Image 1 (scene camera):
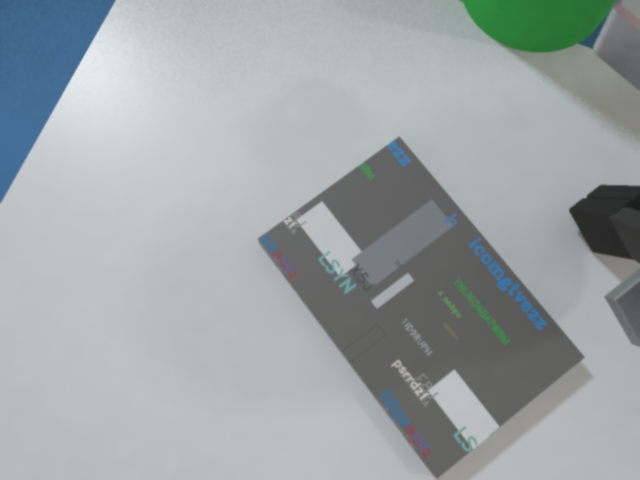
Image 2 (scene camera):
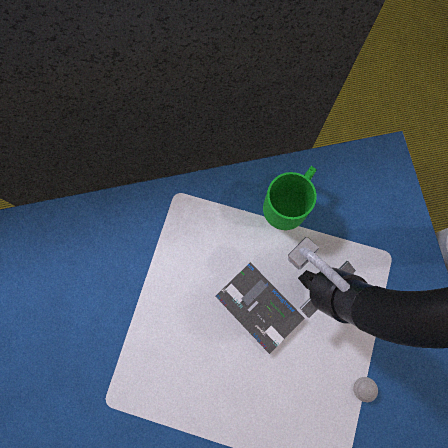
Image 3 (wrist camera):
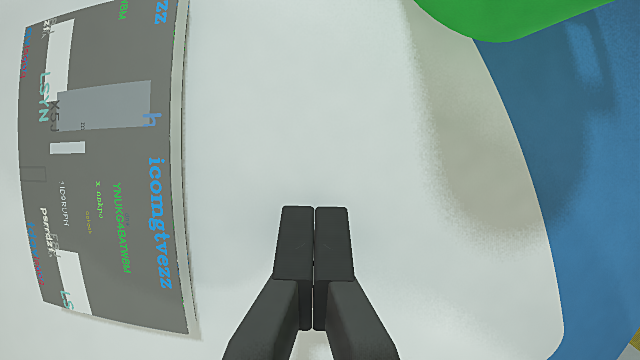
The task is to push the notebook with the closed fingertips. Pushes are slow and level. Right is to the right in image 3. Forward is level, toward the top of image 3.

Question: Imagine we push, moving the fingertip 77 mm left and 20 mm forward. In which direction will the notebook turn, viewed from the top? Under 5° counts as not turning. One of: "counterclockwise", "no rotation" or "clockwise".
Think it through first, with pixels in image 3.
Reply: The push goes from [314, 235] to [118, 179].
In image 3, it goes mostly left.
The center of mass is at [88, 168].
The push's line passes through the center of mass.
Pushing left, through the center of mass, slides it with almost no turn.
Answer: no rotation
